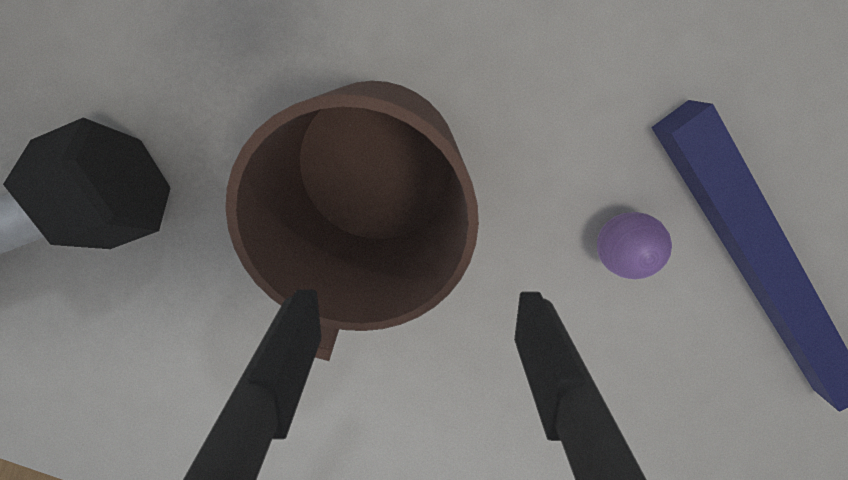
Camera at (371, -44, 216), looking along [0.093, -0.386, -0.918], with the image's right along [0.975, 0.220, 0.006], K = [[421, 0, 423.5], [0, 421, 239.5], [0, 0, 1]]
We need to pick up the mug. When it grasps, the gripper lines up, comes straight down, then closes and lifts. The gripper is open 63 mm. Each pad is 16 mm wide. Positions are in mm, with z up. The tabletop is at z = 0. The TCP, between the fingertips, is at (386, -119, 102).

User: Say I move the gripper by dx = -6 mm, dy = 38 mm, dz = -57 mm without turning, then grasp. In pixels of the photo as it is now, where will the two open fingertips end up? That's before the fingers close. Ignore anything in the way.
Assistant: (347, 156) and (502, 158)

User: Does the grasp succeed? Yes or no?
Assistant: Yes

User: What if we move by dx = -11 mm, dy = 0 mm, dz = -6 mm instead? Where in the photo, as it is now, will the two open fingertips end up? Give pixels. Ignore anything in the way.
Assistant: (288, 299) and (479, 300)

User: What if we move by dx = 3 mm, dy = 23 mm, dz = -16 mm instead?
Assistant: (347, 232) and (536, 234)

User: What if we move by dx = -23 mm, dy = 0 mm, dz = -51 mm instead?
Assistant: (292, 237) and (440, 239)

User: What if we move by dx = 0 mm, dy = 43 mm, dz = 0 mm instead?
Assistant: (338, 188) and (562, 191)

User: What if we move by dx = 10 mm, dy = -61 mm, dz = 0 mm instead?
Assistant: (326, 454) and (492, 454)

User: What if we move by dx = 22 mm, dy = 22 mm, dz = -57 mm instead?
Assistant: (407, 208) and (553, 209)

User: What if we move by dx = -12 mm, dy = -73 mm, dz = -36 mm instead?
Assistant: (291, 397) and (427, 397)

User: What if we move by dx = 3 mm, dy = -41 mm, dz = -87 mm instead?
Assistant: (351, 288) and (466, 289)
